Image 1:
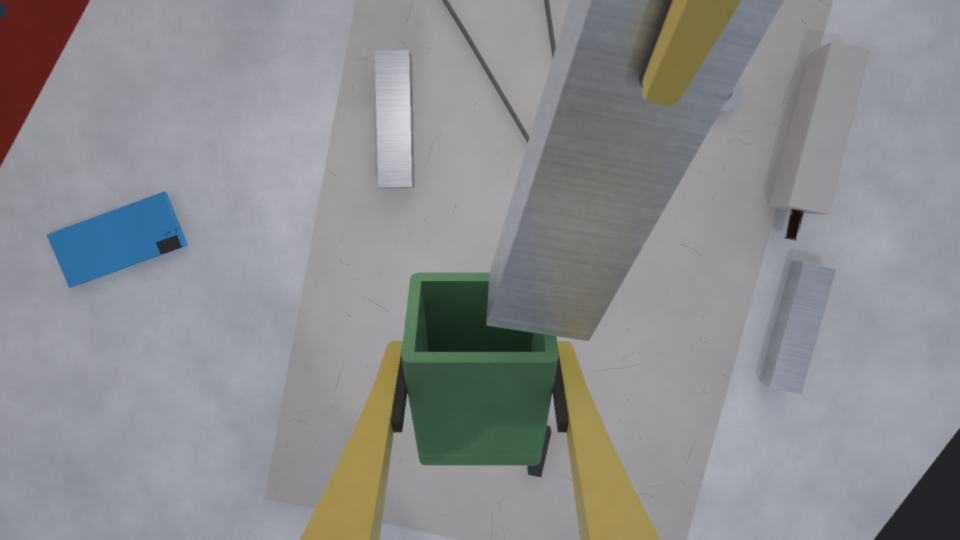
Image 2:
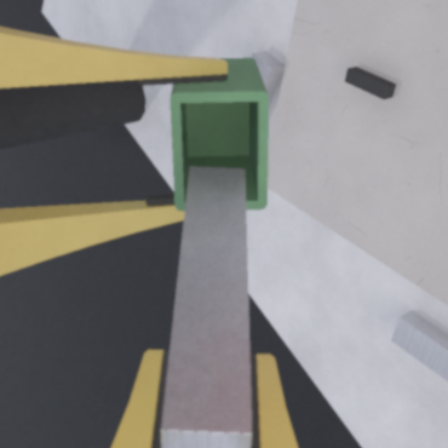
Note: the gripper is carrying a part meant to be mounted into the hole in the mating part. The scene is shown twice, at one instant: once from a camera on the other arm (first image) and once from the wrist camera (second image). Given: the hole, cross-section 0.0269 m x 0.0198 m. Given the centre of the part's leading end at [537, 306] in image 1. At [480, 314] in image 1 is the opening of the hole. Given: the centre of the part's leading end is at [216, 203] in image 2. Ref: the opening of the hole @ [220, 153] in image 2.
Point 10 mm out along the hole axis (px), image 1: [480, 283]
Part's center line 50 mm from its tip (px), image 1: [625, 97]
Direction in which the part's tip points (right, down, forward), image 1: [-0.18, 0.65, 0.74]
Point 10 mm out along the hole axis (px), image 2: [221, 165]
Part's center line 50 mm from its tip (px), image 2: [210, 334]
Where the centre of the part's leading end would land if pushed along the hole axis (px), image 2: [215, 196]
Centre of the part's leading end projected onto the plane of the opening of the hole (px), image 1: [536, 319]
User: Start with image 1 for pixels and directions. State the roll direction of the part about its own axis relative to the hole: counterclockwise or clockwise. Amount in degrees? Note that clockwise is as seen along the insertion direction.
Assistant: Clockwise, 3°
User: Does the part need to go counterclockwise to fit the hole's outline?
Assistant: Yes
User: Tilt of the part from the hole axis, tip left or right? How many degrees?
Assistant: Left, 10°
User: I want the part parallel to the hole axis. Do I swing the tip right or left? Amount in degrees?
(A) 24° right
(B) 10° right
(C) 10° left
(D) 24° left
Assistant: B
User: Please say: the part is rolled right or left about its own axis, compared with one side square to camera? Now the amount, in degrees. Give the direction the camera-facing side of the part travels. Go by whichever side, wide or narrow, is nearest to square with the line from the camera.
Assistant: Right, 18°
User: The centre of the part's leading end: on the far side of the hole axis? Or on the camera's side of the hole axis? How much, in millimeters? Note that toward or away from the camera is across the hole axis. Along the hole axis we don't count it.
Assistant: 0 mm
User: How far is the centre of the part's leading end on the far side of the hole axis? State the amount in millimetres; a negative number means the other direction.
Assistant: 0
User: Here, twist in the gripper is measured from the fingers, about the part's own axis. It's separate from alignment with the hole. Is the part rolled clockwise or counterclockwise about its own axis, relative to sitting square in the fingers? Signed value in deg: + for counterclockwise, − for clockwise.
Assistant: 0
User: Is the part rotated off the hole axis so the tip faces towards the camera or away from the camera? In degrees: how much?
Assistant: Away, 1°
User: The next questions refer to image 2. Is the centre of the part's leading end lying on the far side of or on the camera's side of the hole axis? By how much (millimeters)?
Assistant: Far side, 12 mm
